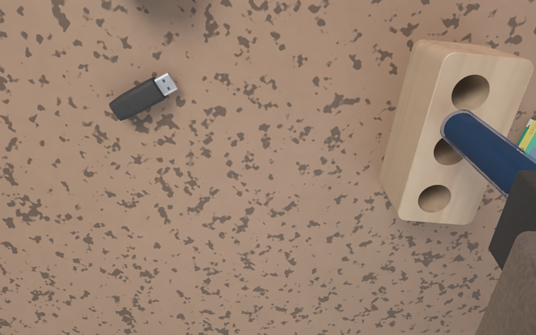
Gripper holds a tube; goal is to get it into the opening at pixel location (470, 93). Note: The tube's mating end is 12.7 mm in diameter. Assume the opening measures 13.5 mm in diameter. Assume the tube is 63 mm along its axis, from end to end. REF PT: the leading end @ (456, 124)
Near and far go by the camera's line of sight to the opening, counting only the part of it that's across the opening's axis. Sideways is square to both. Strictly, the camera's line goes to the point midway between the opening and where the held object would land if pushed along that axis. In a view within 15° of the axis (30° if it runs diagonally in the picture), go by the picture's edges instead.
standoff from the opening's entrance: 7 mm
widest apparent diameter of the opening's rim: 42 px
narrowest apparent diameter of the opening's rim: 33 px
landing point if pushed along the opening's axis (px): (448, 118)
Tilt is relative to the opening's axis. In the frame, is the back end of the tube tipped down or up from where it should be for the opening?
down
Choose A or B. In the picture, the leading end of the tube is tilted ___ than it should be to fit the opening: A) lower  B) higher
B
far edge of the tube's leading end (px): (467, 131)
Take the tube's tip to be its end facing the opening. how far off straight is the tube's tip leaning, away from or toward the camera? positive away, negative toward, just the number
-6.3°
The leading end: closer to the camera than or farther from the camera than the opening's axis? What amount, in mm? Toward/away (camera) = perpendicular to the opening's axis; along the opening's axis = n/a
0 mm
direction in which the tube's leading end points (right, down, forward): [-0.08, -0.52, 0.85]
